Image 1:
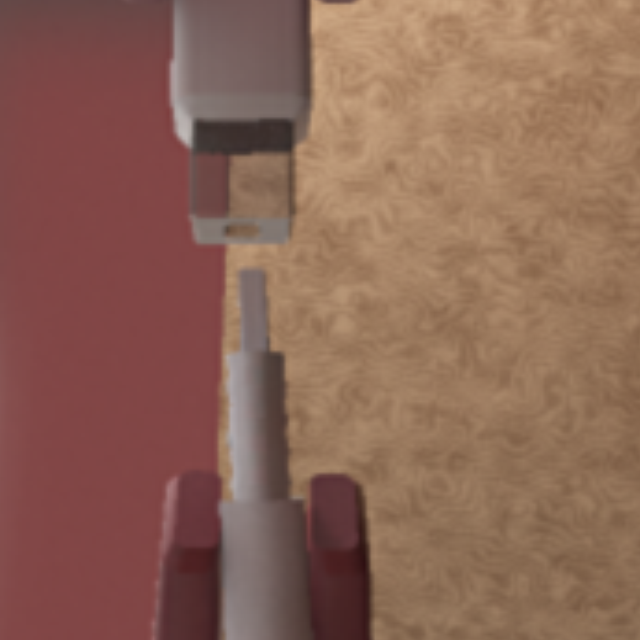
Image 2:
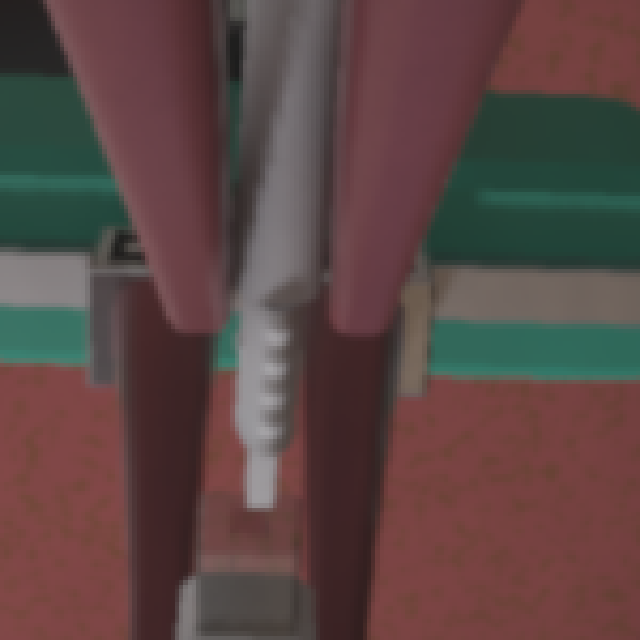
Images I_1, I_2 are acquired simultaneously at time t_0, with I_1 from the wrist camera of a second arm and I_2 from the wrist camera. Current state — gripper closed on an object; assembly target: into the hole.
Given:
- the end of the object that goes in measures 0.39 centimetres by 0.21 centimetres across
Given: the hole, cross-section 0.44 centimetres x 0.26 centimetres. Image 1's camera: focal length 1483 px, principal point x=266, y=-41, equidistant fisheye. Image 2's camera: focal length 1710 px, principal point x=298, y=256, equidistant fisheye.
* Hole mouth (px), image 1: x=242, y=231
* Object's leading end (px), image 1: x=252, y=271
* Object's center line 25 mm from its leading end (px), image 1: x=266, y=586
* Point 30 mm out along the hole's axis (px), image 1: x=244, y=613
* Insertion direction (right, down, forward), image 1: [-0.01, -0.92, 0.40]
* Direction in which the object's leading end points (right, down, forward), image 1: [-0.04, -0.94, 0.34]
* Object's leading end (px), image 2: x=259, y=494
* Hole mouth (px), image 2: x=249, y=519
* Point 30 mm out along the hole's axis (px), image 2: x=260, y=151
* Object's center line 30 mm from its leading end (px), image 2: x=288, y=126
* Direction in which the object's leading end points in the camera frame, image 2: [-0.08, 0.91, 0.41]
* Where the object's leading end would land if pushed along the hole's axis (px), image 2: x=258, y=528
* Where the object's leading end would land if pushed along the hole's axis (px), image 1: x=252, y=235

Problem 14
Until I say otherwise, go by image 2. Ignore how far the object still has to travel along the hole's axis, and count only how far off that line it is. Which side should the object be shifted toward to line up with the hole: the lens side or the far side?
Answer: the far side

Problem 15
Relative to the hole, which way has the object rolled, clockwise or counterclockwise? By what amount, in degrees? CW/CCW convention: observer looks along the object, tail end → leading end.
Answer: Can't tell exactly from this view: probably between 30° clockwise and 9° counterclockwise. A closer look or another angle would help.

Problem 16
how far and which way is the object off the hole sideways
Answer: 0.7 mm right

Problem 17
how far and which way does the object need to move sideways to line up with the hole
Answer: 0.7 mm left

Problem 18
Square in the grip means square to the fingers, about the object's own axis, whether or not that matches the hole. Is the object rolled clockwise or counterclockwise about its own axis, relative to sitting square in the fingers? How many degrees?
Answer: Can't tell exactly from this view: probably between 5° clockwise and 35° counterclockwise. I'd look again from closer, or from another side.

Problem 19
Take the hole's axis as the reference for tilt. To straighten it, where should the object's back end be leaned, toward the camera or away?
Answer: It should be leaned away from the camera.

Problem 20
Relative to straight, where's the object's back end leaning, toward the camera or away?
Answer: It's leaning toward the camera.

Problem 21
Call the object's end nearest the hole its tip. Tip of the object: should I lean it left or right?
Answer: Right.

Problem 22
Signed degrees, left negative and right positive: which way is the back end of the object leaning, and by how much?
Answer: +2°
